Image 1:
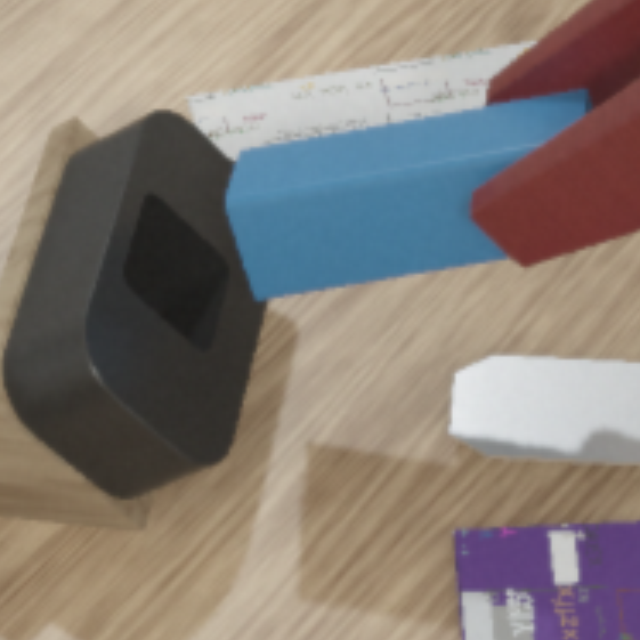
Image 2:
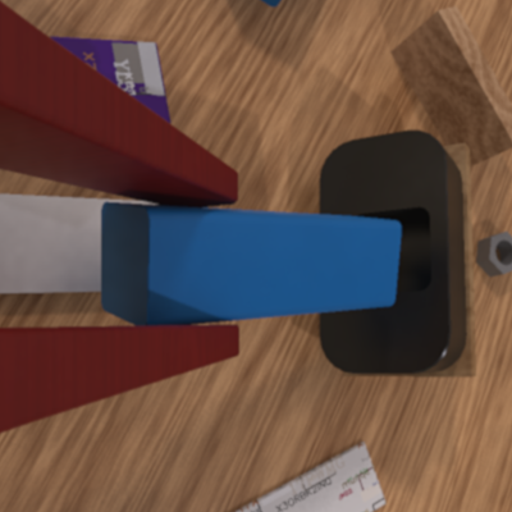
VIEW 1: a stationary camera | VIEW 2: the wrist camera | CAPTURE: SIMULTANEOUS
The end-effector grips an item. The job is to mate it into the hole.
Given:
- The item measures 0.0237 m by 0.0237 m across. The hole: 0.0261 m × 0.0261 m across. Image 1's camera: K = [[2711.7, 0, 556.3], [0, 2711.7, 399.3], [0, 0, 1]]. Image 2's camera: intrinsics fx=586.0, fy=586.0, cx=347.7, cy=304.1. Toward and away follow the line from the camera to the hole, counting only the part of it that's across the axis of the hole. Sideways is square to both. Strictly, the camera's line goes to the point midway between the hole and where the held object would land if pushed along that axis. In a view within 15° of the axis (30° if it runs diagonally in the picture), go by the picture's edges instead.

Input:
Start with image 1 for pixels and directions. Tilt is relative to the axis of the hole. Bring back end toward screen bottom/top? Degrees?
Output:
Toward screen top, 15.0°

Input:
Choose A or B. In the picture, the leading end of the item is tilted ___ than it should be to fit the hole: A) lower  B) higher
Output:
B

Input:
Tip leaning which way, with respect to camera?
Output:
Toward the camera.

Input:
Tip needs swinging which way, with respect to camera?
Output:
Away from the camera.

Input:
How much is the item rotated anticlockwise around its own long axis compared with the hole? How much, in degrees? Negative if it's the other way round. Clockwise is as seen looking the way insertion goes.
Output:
-13.1

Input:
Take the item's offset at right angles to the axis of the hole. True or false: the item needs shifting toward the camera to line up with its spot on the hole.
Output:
True

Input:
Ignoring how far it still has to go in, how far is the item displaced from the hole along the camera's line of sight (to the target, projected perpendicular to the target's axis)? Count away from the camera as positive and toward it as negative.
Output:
+4.9 mm

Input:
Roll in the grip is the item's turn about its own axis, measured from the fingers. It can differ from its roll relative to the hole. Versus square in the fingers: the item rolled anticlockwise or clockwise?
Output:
clockwise

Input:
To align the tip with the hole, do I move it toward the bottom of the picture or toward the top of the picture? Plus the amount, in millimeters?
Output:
2.5 mm down

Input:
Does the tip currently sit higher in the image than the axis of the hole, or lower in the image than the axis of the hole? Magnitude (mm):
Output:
2.5 mm higher

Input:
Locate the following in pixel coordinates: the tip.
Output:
[248, 225]

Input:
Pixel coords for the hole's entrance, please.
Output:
[177, 272]

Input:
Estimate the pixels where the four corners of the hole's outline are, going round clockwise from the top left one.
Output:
[147, 186], [233, 265], [208, 359], [119, 280]

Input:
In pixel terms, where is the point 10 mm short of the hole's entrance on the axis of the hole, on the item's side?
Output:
[214, 255]

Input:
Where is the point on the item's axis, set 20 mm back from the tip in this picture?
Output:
[346, 208]

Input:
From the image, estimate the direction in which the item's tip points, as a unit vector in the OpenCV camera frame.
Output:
[-0.98, 0.16, 0.15]

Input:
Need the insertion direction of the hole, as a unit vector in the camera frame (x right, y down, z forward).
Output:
[-0.80, 0.32, 0.50]

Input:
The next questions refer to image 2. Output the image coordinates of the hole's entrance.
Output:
[390, 251]

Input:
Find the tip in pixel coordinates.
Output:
[368, 259]

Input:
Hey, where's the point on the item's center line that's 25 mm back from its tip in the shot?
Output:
[299, 260]

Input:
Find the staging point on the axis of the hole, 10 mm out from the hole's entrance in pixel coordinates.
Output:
[378, 245]

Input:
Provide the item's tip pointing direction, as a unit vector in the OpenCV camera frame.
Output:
[0.73, -0.06, 0.68]

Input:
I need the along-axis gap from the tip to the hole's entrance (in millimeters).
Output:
17.1

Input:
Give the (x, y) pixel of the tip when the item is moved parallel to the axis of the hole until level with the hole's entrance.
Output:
[388, 268]

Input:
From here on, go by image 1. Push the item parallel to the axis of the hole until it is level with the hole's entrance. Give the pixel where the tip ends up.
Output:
[185, 255]

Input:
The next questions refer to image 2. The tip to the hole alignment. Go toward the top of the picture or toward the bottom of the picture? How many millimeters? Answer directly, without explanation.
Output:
5.1 mm up

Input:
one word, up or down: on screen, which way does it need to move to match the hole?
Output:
up
